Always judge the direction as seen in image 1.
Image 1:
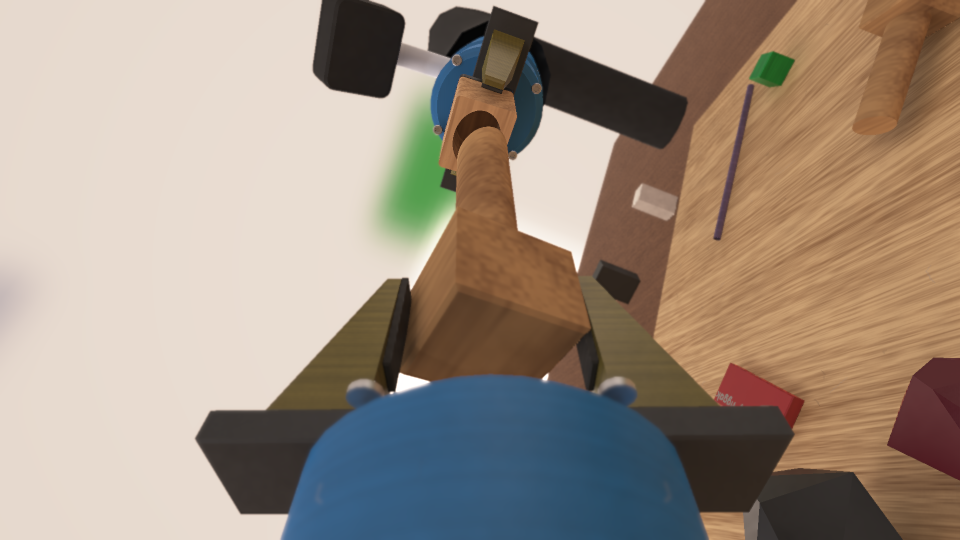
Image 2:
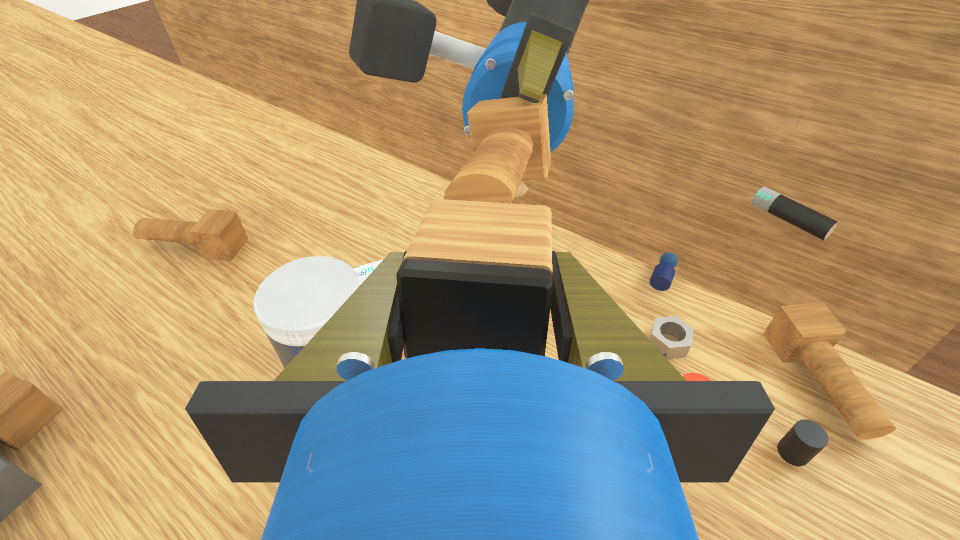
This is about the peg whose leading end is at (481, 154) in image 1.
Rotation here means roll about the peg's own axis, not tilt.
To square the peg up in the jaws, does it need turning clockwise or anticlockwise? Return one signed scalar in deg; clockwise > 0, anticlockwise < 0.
-28
